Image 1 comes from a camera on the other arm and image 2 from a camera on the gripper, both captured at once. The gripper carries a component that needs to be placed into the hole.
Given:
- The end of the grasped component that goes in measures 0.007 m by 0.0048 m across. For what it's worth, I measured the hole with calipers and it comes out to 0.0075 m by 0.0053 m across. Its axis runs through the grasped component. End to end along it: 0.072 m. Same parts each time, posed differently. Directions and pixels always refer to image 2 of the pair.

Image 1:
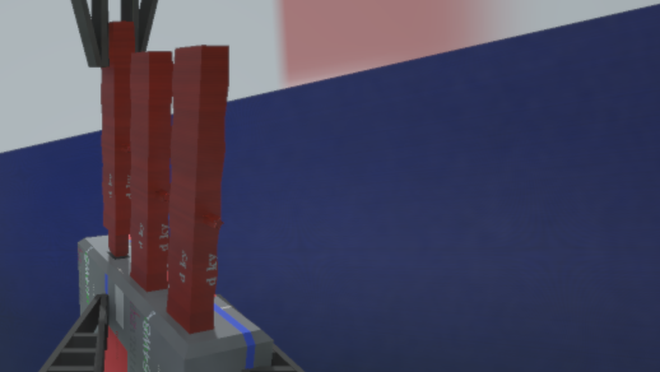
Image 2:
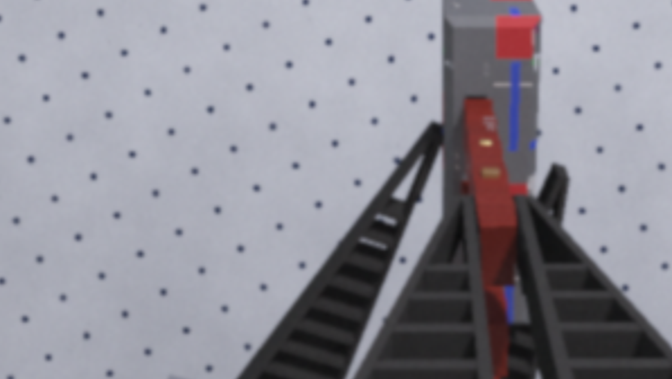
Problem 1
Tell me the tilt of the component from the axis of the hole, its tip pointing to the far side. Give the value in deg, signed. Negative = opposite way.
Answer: 0

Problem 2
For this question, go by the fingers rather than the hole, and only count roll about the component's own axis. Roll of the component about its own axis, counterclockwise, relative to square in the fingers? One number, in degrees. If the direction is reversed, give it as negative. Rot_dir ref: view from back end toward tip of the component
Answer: 0

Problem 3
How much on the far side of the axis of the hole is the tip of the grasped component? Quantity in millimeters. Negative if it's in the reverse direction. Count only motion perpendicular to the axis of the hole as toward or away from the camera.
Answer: 0.0

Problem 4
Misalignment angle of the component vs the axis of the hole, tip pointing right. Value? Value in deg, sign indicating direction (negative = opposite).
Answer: 0

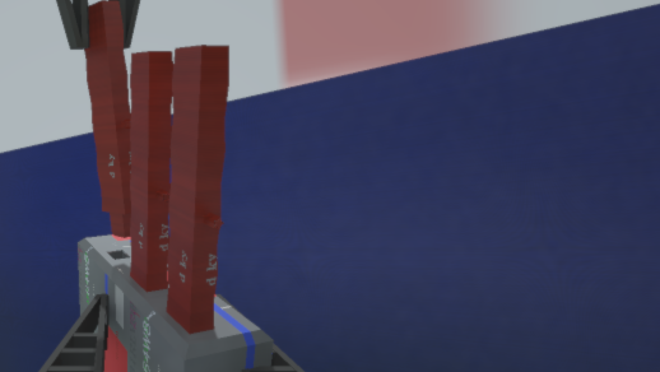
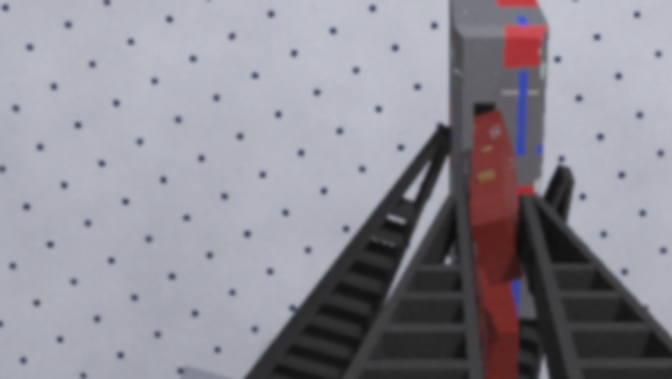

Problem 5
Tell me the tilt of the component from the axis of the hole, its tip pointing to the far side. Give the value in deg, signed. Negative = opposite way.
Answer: 6

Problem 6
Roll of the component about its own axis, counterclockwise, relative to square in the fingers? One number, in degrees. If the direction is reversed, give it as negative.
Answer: 17

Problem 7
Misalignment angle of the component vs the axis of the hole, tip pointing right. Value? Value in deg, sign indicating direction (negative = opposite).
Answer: 3
